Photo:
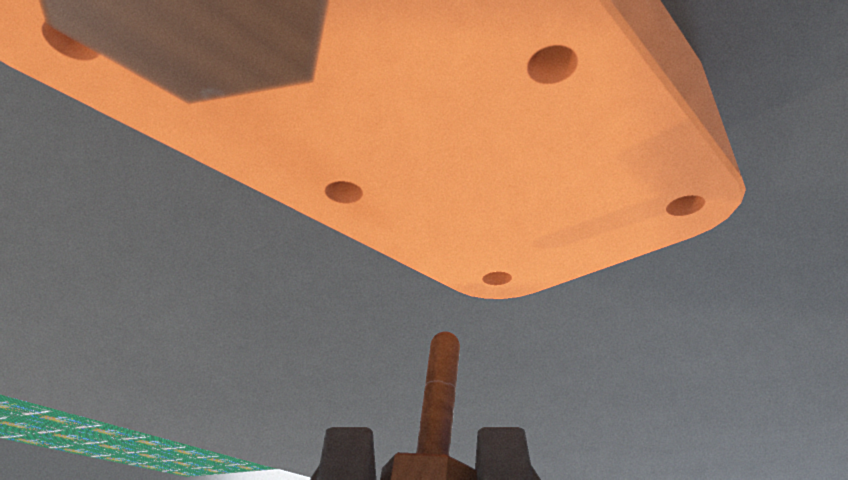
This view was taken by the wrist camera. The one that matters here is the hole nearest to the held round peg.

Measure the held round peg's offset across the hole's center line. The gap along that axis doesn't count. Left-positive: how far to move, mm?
-10.4 mm

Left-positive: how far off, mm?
10.4 mm

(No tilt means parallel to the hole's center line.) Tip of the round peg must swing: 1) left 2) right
1

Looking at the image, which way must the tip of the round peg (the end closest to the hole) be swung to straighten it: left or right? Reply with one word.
left

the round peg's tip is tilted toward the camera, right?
no

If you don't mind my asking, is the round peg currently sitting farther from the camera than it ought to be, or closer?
closer

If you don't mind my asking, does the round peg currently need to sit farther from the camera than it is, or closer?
farther

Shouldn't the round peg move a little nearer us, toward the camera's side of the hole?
No
